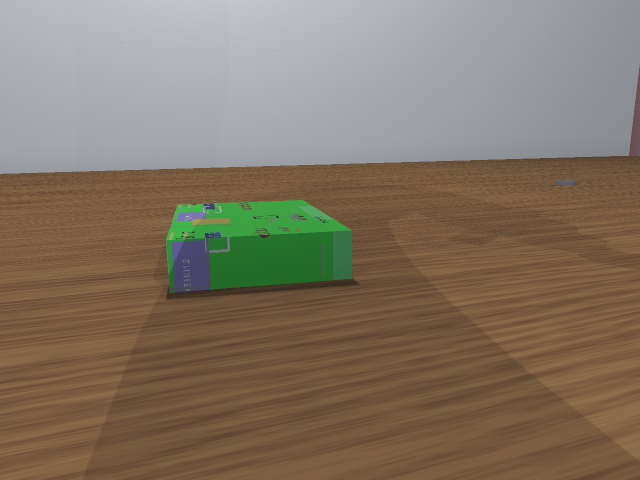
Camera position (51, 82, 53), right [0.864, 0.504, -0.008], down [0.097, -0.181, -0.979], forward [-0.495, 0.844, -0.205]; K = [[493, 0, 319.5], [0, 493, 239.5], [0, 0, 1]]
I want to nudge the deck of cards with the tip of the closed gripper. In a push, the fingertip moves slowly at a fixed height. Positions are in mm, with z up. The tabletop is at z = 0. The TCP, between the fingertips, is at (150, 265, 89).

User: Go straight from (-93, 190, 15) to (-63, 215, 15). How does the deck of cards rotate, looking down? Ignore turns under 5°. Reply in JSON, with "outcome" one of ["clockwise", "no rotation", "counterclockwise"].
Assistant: {"outcome": "counterclockwise"}
